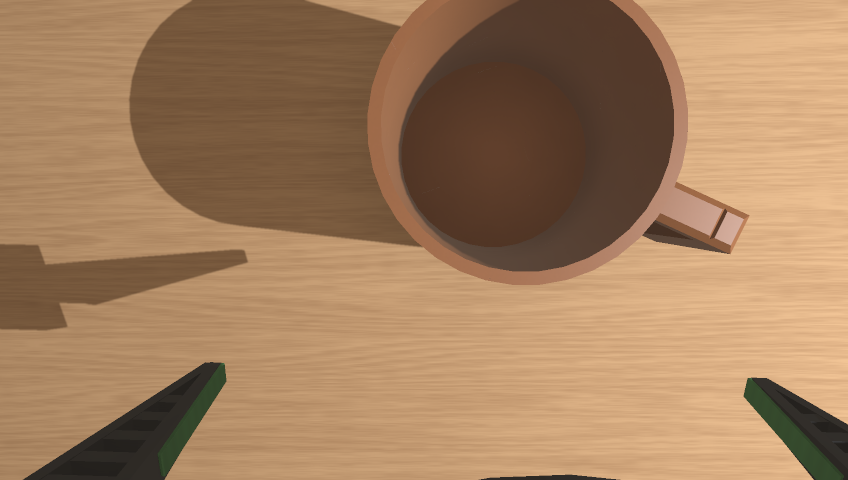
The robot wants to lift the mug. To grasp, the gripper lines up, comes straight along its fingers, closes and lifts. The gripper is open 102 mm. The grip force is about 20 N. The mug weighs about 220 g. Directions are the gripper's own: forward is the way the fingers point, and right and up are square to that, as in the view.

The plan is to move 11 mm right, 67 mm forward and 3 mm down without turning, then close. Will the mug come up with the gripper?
No
